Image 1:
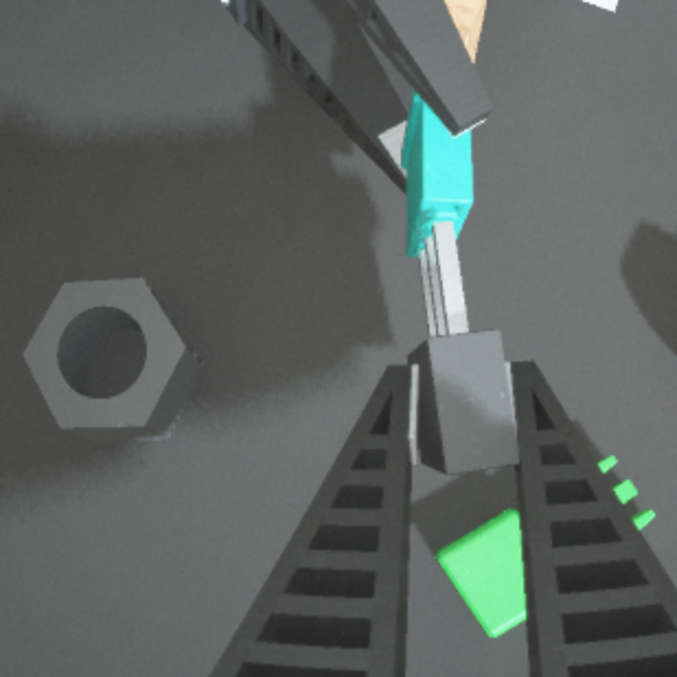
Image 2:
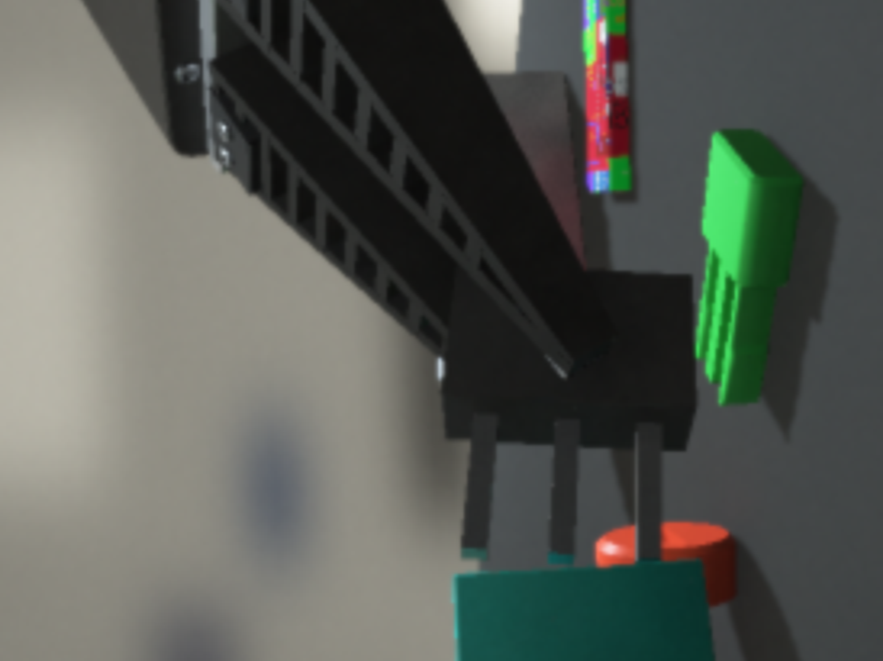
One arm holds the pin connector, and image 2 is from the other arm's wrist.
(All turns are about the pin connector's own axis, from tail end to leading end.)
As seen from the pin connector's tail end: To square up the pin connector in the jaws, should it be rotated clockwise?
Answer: no
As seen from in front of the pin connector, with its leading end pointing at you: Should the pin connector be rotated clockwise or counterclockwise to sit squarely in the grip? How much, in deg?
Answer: 10 degrees clockwise
